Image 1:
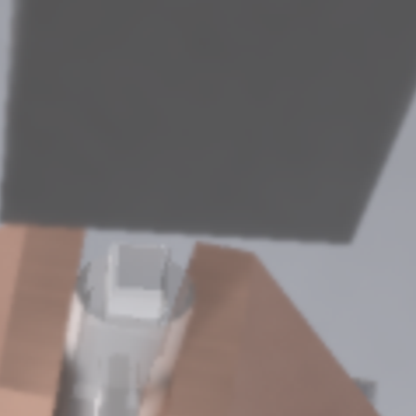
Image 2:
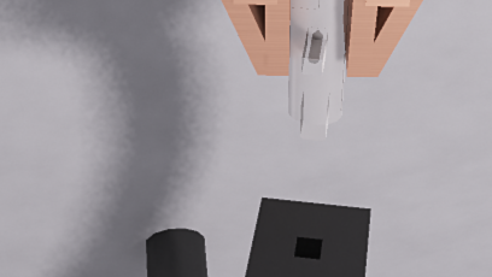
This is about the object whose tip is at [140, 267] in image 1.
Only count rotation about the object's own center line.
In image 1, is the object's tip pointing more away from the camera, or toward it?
Toward
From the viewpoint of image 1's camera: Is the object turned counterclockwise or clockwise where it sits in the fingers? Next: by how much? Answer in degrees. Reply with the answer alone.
7° counterclockwise
